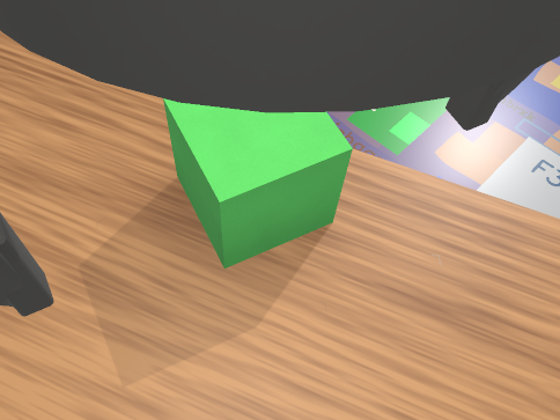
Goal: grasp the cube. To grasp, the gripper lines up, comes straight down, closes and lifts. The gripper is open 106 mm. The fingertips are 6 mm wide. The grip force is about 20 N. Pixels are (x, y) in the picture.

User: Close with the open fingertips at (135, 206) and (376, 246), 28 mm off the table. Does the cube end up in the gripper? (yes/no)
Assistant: no
